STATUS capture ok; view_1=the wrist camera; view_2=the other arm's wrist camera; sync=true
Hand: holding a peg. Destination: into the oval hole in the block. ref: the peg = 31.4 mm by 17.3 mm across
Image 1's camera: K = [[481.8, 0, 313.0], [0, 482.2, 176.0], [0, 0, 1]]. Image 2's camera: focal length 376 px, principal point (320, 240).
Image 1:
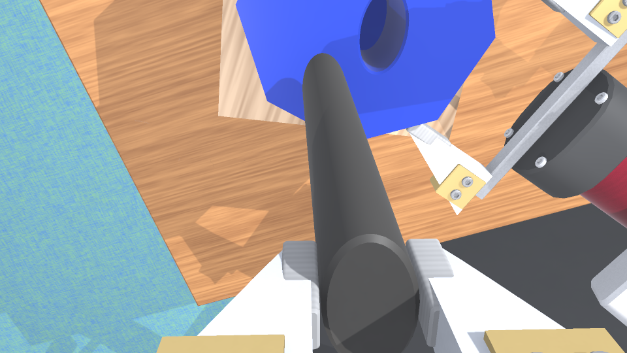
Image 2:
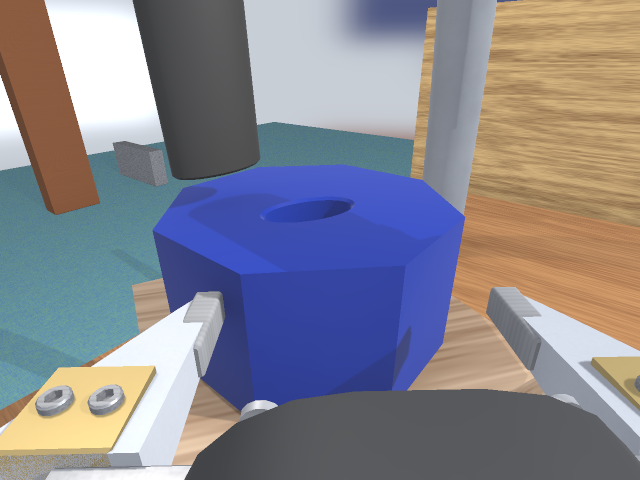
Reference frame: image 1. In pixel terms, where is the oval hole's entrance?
(383, 32)
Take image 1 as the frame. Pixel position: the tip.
(324, 92)
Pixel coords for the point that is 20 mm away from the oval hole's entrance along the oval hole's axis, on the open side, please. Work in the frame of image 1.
(391, 41)
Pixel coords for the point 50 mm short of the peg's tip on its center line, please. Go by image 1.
(336, 146)
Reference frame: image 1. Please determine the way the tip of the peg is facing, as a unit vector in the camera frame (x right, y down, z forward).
[-0.05, -0.47, 0.88]
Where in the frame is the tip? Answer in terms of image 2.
(219, 168)
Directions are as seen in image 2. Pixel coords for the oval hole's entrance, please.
(309, 208)
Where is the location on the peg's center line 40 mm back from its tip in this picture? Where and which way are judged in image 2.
(197, 33)
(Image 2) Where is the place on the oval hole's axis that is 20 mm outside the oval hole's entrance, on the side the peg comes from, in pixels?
(308, 148)
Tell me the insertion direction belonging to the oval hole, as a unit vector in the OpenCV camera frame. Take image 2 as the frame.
[0.00, 0.90, 0.44]
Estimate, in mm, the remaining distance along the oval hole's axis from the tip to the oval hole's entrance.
12 mm
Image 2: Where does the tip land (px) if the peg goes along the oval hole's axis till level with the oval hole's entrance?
(223, 201)
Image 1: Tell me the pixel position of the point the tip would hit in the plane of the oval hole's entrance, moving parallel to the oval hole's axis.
(323, 84)
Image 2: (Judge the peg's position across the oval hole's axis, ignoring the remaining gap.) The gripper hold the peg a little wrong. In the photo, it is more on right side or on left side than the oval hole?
Left side
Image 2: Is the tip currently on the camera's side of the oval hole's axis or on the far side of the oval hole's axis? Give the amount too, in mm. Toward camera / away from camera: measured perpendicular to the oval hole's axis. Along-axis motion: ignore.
Far side, 12 mm
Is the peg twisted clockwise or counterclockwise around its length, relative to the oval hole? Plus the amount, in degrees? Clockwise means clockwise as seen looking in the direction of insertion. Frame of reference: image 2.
Counterclockwise, 13°
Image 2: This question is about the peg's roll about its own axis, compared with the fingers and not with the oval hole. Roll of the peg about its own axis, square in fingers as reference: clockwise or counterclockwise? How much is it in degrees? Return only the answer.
Counterclockwise, 5°
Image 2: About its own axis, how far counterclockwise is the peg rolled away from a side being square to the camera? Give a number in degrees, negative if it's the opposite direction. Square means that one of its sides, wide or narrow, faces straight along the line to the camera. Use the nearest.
+25
